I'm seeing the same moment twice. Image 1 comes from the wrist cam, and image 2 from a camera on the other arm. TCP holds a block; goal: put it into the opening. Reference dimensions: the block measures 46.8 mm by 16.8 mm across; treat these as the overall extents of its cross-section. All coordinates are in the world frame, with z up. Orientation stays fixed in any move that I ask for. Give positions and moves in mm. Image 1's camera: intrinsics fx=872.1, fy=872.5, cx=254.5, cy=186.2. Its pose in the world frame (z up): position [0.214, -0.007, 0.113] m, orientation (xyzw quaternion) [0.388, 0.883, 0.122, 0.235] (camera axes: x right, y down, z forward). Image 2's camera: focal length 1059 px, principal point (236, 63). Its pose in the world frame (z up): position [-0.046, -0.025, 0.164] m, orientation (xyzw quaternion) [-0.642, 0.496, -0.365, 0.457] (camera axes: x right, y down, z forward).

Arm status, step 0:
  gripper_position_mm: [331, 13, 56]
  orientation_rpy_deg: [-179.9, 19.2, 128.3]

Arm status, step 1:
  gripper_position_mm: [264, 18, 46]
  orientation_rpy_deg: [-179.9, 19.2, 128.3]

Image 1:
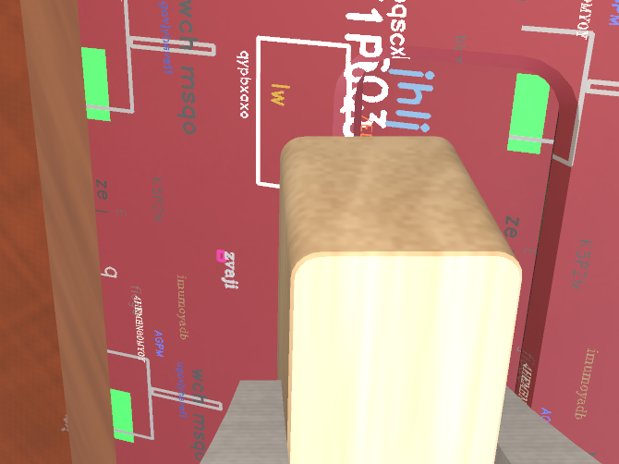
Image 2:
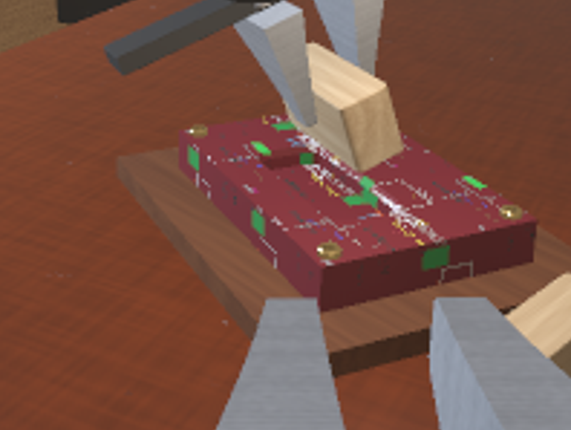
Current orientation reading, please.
[-179.9, 19.2, 128.3]
